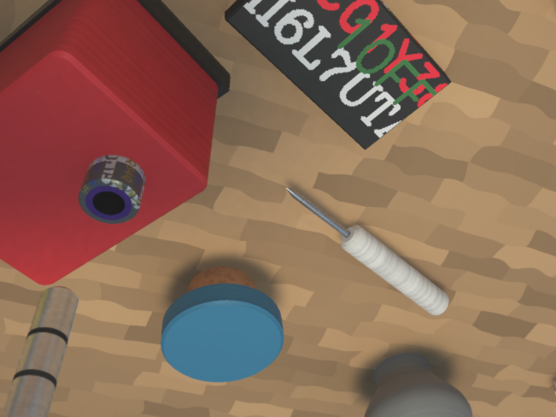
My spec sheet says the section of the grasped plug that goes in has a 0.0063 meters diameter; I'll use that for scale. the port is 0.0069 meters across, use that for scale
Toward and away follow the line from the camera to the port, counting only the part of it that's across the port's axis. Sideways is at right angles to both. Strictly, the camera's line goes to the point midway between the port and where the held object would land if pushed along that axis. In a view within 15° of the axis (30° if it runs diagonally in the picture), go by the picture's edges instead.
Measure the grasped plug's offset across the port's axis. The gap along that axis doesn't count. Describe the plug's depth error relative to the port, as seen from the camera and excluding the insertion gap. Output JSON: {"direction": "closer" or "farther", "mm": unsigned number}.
{"direction": "closer", "mm": 4}
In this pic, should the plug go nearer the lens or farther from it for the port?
Farther
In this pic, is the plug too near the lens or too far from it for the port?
Too near
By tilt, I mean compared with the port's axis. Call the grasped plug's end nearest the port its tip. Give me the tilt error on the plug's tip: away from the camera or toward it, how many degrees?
Toward the camera, 2°
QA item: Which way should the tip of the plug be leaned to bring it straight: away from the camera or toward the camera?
The tip should be leaned 2° away from the camera.
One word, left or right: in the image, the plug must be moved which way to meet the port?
right
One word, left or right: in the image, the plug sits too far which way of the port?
left
